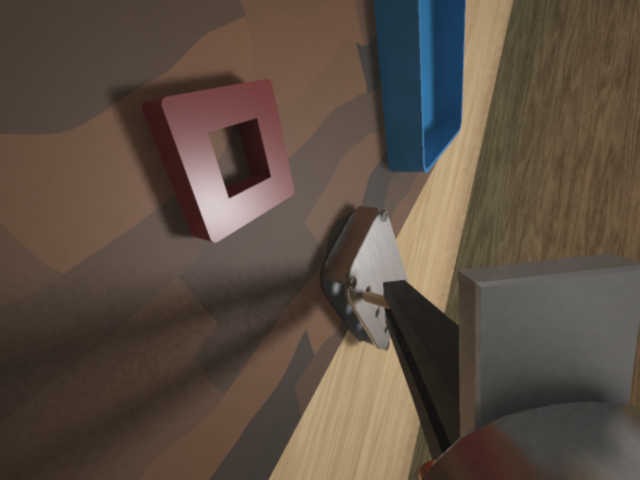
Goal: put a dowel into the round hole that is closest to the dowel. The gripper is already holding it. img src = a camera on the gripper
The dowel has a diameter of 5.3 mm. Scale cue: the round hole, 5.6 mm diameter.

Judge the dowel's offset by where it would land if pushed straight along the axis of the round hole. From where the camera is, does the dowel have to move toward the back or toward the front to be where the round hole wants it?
back
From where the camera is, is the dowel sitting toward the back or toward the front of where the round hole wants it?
front
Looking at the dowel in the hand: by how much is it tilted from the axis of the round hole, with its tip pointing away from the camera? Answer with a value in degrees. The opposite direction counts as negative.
5
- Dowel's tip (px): (363, 295)
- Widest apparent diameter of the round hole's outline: 11 px
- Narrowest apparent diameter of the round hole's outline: 4 px
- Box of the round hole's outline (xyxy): [365, 286, 370, 297]
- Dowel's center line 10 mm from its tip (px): (381, 300)
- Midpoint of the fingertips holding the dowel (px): (394, 300)
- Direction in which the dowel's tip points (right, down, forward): [-0.75, -0.12, 0.65]
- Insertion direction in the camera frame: [-0.81, -0.14, 0.58]
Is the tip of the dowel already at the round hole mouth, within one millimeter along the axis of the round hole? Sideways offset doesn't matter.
Yes
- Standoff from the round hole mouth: 0.2 mm
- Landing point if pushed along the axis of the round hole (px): (362, 295)
